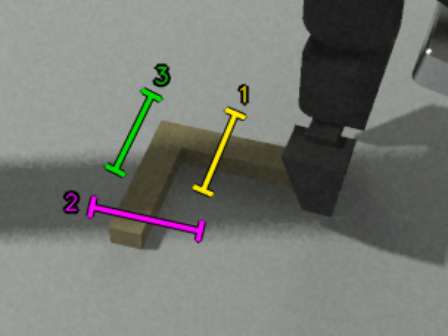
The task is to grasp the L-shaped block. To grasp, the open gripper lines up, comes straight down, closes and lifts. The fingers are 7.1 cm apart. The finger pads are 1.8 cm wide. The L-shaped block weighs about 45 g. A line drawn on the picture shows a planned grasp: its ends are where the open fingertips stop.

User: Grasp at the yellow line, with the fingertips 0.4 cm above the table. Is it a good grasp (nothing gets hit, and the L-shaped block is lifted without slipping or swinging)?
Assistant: Yes.
